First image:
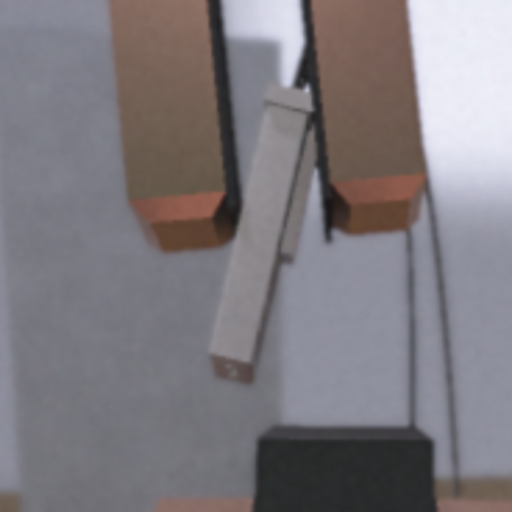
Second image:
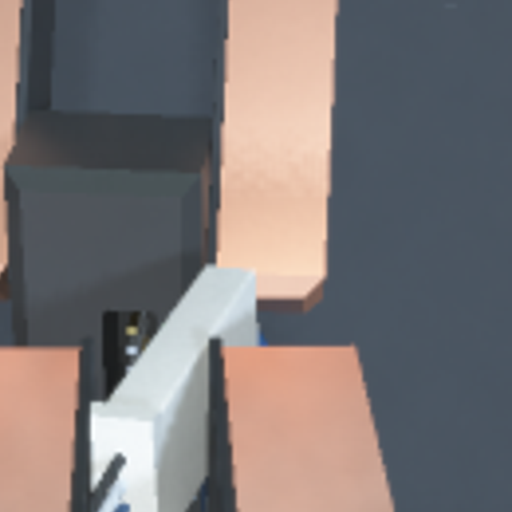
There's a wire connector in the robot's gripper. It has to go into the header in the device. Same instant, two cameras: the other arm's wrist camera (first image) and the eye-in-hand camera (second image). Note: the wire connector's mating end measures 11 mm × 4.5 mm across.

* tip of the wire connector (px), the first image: (231, 372)
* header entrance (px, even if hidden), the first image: (324, 451)
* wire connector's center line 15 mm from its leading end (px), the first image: (263, 235)
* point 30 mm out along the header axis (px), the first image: (326, 189)
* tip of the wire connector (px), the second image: (232, 326)
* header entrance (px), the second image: (130, 367)
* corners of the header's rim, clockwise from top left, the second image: (101, 309), (157, 312), (158, 423), (104, 421)
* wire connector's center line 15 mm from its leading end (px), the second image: (180, 407)
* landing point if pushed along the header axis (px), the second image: (237, 290)
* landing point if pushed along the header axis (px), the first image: (231, 438)
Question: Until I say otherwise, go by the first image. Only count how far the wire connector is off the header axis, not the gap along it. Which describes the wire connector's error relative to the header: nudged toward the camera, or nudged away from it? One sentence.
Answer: It's nudged toward the camera.
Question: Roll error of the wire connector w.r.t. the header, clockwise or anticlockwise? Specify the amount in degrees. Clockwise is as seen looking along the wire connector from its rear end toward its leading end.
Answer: anticlockwise, 3°
